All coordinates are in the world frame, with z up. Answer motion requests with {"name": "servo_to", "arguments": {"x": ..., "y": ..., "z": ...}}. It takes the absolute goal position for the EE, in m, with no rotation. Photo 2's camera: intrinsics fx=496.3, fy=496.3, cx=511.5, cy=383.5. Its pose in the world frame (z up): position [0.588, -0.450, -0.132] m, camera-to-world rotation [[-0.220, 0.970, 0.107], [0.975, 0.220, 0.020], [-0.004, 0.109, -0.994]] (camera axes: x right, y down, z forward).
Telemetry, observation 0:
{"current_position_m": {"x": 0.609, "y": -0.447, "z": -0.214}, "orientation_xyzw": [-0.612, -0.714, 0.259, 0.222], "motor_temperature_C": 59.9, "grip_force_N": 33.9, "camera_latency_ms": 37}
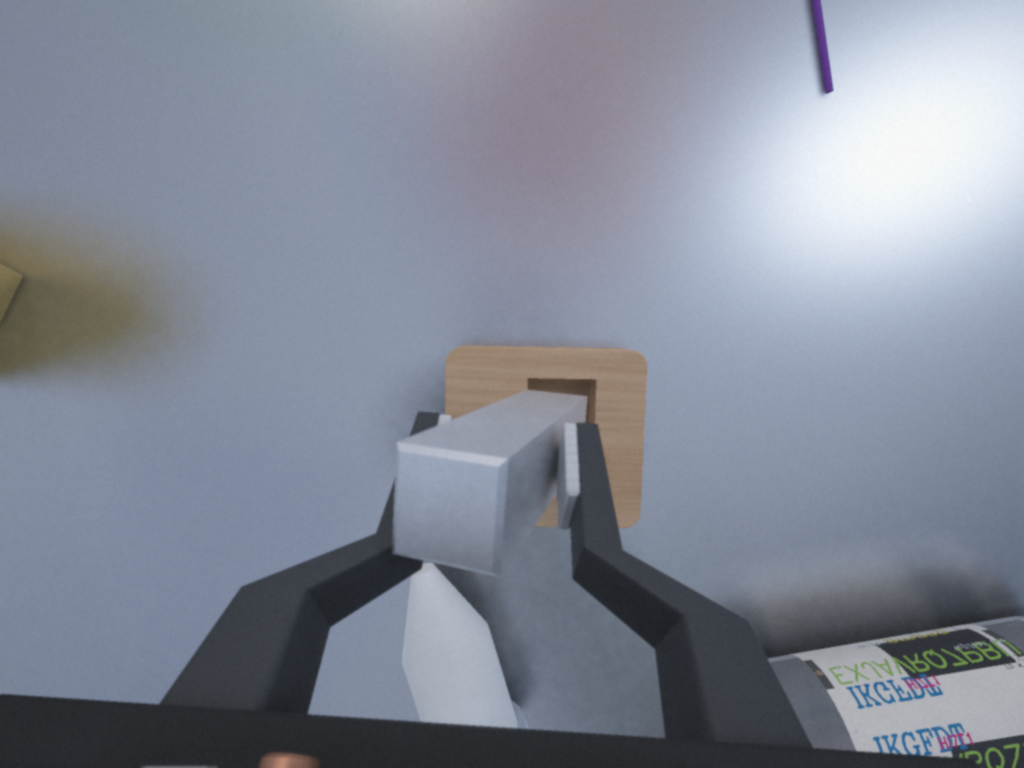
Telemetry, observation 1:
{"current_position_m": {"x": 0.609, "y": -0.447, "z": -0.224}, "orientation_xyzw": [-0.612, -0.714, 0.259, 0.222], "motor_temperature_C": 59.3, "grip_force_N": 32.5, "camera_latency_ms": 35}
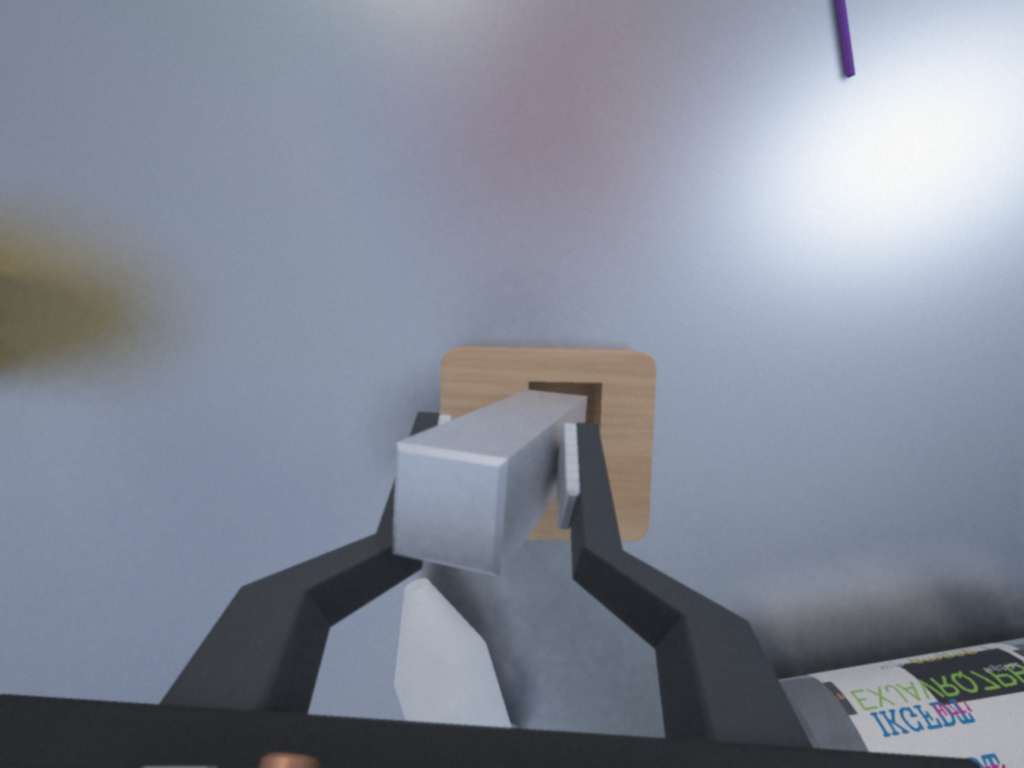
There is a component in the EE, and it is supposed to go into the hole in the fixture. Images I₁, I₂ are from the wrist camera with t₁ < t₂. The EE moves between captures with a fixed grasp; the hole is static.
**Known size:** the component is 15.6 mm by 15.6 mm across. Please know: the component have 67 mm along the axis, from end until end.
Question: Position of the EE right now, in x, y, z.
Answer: {"x": 0.609, "y": -0.447, "z": -0.224}

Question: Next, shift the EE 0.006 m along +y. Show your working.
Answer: Now at {"x": 0.609, "y": -0.447, "z": -0.224}
Move by {"x": 0.000, "y": 0.006, "z": 0.000}
x: 0.609 + 0.000 = 0.609
y: -0.447 + 0.006 = -0.441
z: -0.224 + 0.000 = -0.224
Final answer: {"name": "servo_to", "arguments": {"x": 0.609, "y": -0.441, "z": -0.224}}

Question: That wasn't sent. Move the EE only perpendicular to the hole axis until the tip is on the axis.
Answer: {"name": "servo_to", "arguments": {"x": 0.609, "y": -0.444, "z": -0.224}}
